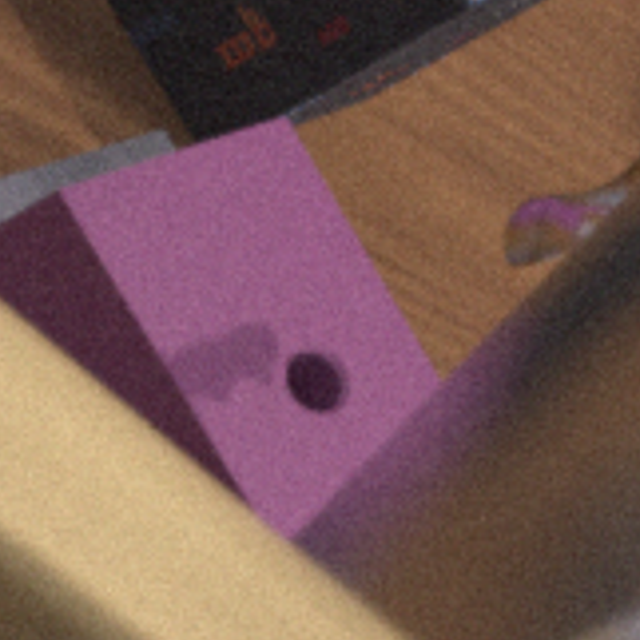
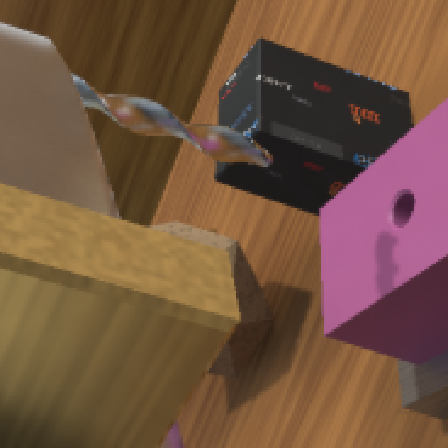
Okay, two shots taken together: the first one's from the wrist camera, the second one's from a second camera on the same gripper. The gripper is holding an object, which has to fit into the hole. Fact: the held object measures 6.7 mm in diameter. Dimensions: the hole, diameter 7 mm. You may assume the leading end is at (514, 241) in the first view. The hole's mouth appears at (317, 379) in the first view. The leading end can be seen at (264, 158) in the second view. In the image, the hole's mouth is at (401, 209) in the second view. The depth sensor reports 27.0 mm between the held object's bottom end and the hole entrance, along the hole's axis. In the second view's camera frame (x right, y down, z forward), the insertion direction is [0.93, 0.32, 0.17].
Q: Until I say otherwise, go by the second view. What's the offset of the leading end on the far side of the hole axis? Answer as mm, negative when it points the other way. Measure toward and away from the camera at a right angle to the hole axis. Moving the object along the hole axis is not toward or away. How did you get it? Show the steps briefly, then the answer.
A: The second view: leading end at (264, 158), hole at (401, 209)
The first view: leading end at (514, 241), hole at (317, 379)
Let g be the gap along the axis, d the offset away from the second view's camera, and s the offset downward in the second view
s ≈ -0.6 mm
In the second view it looks 25.8 mm out along the axis: 0.86 g + 0.52 d = 25.8
In the first view it looks -3.7 mm across the axis (down is positive): -0.78 d - 0.62 s = -3.7
Solving: g = 26.8 mm, d = 5.2 mm
Answer: +5.2
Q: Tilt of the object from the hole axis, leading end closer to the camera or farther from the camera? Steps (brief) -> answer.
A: If it were straight, the object would be seen about 68° from end-on
It's seen about 65° from end-on
Its back end leans 68 - 65 = 3° closer to the camera, so its leading end points farther from the camera
Answer: Farther
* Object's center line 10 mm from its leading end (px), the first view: (589, 207)
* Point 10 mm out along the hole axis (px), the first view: (387, 344)
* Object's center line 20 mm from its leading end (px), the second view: (169, 125)
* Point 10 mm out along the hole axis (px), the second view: (354, 193)
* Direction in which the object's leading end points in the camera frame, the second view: [0.92, 0.32, 0.21]
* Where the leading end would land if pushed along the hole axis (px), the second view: (388, 201)
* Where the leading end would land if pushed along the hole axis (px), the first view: (325, 337)
